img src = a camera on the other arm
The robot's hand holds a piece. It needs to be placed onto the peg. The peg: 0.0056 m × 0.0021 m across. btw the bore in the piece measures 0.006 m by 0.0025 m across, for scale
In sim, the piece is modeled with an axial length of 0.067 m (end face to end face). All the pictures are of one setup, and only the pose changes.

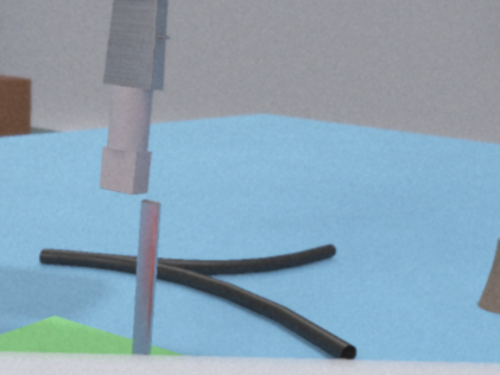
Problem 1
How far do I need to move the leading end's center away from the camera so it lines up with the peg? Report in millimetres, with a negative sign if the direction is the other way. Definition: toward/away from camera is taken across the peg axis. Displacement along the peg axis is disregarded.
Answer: -5

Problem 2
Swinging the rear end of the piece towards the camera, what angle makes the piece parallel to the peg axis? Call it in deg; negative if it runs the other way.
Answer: +2

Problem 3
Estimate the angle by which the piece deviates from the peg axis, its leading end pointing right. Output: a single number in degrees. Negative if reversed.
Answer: -2
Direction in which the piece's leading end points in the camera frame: [-0.10, 0.95, 0.31]

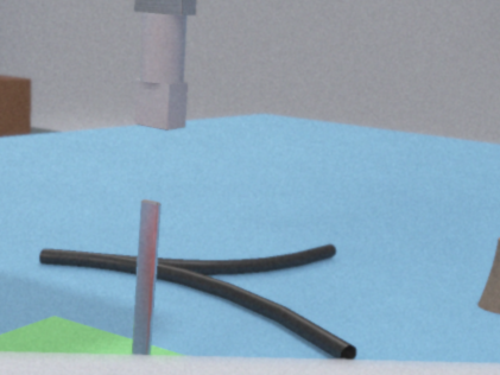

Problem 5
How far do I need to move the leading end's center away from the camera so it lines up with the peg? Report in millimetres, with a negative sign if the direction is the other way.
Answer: +1

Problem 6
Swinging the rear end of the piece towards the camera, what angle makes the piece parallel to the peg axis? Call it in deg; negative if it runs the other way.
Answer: -3

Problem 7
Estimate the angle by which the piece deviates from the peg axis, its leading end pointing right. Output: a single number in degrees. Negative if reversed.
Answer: +2
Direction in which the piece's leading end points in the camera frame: [-0.04, 0.92, 0.39]
